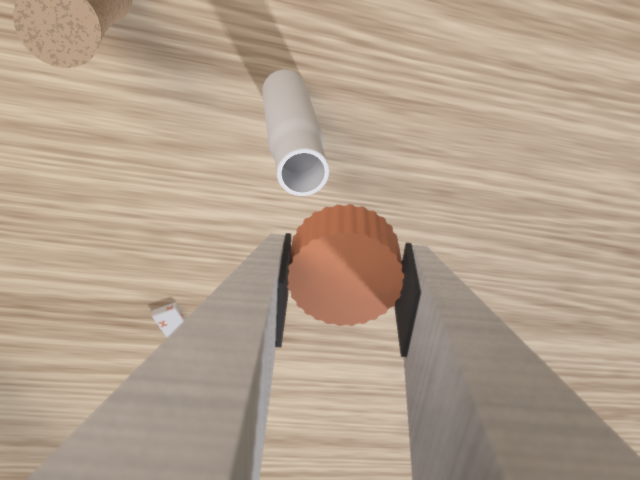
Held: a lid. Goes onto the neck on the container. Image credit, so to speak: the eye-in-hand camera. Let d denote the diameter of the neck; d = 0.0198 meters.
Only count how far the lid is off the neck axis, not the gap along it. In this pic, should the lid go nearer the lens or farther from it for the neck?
Farther
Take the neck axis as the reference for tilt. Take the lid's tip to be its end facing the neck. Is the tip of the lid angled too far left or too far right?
Too far right
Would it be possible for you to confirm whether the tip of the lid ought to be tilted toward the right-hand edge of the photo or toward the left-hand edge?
It ought to be tilted toward the left-hand edge.
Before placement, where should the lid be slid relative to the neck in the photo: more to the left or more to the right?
It should be slid more to the left.
